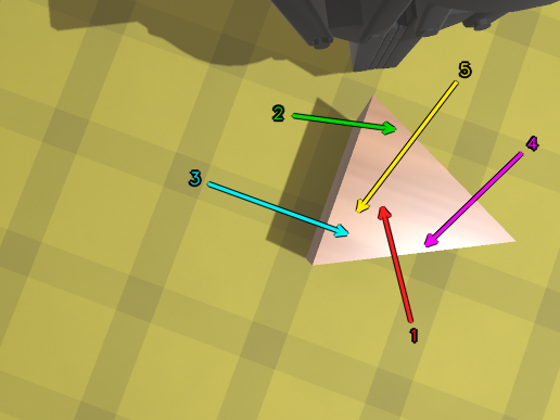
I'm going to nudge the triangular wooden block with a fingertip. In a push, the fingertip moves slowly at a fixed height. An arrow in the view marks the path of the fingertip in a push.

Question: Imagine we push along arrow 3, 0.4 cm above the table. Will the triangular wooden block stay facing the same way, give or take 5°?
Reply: No.

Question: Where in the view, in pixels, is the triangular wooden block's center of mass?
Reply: [386, 203]

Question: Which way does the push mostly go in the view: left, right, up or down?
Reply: right
